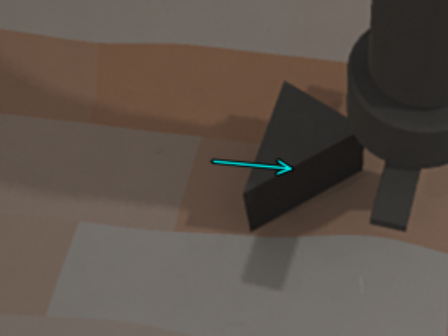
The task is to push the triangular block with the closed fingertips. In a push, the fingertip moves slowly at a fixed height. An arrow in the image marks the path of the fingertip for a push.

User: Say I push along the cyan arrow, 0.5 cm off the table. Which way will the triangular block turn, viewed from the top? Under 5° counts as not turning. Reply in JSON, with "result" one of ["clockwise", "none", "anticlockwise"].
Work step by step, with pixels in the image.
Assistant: The push goes from [213, 161] to [290, 168].
In the image, it goes mostly right.
The center of mass is at [299, 154]. Projected to the push's height, it's at [300, 169].
The push's line passes through the center of mass.
Pushing right, through the center of mass, slides it with almost no turn.
Answer: {"result": "none"}
